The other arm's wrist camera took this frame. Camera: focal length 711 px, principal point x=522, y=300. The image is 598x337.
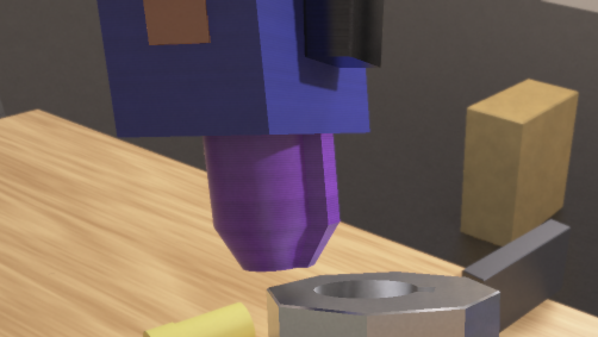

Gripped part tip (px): x=274, y=266
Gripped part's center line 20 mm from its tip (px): x=263, y=167
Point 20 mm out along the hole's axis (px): x=365, y=192
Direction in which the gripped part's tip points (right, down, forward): [0.02, 0.97, 0.23]
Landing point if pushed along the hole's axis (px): x=275, y=287
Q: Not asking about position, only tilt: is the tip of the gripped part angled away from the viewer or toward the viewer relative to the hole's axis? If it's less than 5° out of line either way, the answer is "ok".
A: ok
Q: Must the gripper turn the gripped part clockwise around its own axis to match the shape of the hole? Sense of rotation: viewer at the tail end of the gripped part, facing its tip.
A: No
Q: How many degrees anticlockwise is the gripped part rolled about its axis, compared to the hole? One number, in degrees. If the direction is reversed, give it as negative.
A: -13.0
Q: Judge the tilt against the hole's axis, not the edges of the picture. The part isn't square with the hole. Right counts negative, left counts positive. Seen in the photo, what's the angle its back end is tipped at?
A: 3.1°
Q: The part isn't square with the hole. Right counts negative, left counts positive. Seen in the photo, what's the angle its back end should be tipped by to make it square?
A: -3.1°
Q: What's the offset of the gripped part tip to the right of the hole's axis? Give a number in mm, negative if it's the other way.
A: -18.4
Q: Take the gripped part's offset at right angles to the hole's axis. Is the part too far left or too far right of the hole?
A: left
